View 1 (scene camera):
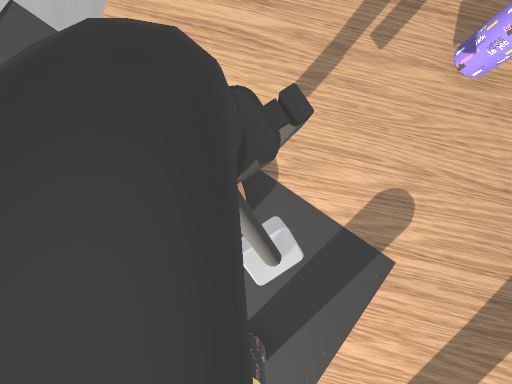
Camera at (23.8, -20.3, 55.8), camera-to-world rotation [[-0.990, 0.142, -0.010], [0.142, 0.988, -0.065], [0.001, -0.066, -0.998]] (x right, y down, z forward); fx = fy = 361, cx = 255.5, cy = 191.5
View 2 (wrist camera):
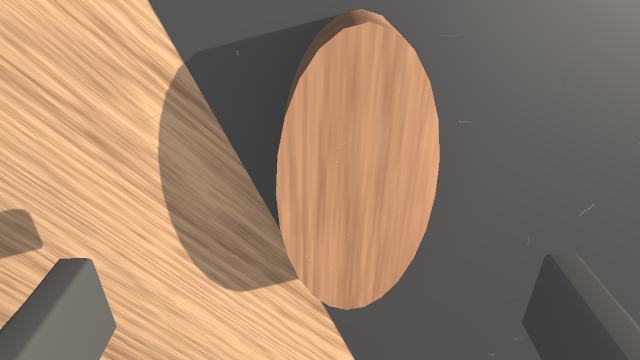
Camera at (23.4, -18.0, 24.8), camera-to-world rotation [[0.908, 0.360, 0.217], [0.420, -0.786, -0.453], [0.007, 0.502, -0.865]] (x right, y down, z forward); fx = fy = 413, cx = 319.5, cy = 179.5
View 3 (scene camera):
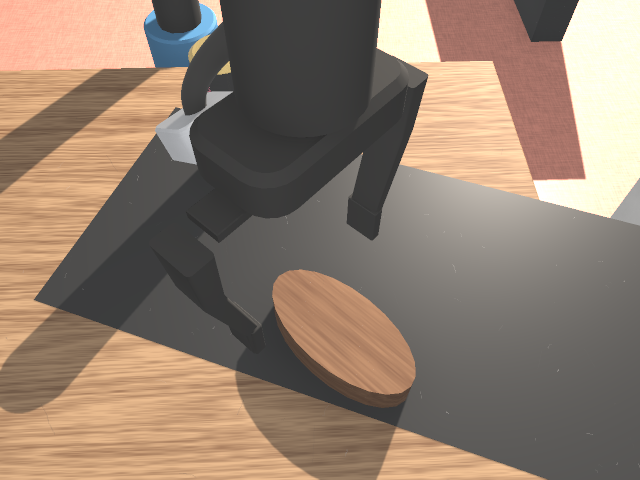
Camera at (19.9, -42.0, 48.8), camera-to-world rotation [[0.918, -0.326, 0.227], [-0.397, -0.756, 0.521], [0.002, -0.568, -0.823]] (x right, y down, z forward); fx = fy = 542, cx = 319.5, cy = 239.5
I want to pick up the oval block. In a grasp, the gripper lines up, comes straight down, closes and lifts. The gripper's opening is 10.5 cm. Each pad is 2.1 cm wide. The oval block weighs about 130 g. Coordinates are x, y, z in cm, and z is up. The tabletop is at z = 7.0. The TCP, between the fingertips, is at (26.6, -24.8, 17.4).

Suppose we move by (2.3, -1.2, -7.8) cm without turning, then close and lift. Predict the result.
It's held firmly, and lifts cleanly.

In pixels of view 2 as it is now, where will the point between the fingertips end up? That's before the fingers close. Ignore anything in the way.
(355, 195)
